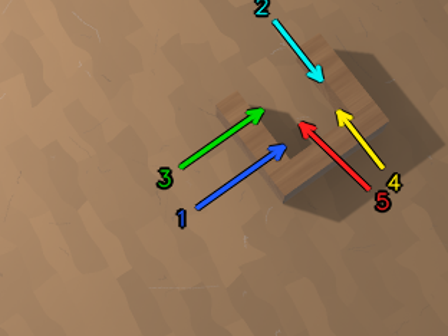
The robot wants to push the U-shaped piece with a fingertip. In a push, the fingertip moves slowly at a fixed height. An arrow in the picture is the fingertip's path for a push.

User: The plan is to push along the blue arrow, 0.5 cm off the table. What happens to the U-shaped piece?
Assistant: It slides along with almost no turn.
